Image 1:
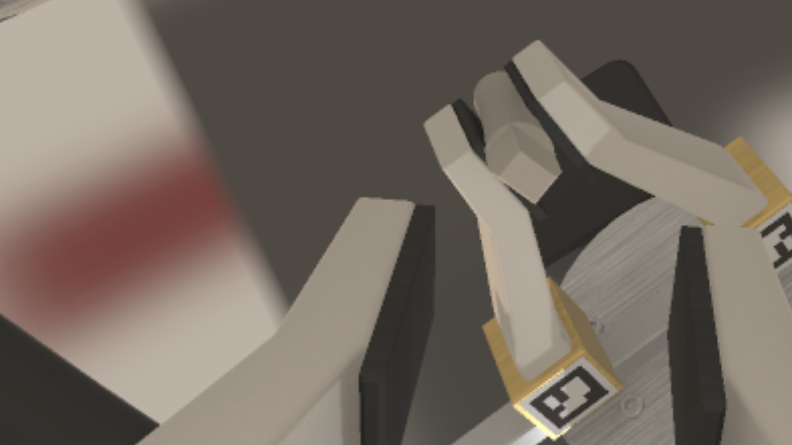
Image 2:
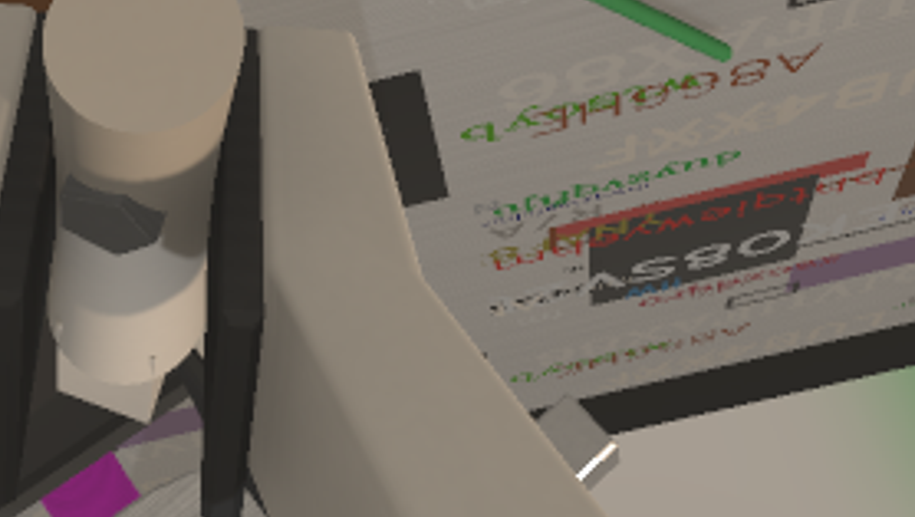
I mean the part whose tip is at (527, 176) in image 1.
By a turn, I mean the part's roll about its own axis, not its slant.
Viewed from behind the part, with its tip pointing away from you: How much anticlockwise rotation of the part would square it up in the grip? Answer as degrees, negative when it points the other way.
15
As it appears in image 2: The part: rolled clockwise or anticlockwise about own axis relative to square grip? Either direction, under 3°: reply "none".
clockwise
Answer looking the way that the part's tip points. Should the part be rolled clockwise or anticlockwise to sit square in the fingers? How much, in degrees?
anticlockwise, 15°
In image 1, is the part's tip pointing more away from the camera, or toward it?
toward
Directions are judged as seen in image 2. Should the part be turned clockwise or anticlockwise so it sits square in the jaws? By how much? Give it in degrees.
anticlockwise, 15°
